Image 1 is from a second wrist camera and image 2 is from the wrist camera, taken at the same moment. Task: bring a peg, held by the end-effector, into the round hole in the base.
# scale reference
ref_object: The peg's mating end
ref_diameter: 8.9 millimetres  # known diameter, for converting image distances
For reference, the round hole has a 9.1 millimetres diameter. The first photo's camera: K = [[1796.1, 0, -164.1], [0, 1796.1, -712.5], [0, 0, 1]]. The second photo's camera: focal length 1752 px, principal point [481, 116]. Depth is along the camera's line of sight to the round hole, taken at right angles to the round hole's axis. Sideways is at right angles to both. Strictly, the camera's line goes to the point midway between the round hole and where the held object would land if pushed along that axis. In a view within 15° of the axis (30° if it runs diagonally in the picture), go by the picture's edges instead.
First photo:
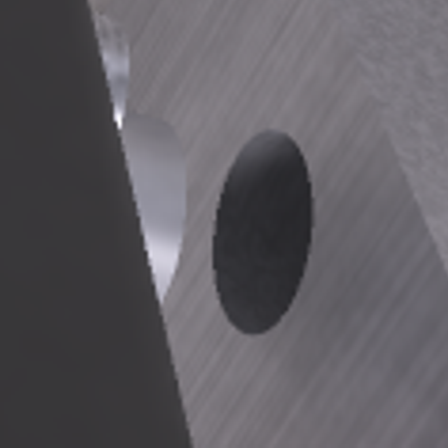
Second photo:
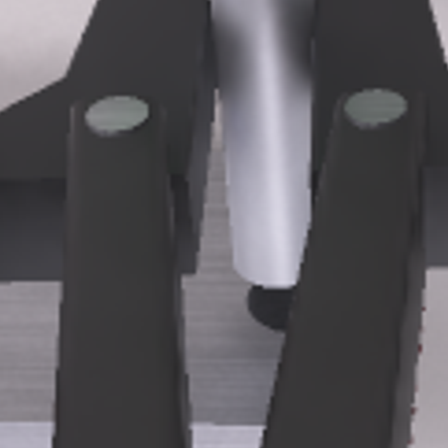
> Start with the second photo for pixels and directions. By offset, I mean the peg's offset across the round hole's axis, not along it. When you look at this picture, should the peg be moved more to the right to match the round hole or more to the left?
right

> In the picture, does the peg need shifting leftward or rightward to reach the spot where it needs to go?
It needs shifting rightward.

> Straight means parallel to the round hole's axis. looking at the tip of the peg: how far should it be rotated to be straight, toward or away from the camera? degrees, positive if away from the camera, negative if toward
+3°

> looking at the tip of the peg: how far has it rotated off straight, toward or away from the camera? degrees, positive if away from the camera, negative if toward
-3°

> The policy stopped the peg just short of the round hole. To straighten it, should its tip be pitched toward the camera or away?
Its tip should be pitched away from the camera.

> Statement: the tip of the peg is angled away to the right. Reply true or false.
true

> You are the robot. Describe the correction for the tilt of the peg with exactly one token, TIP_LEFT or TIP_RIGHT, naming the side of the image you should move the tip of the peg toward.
TIP_LEFT
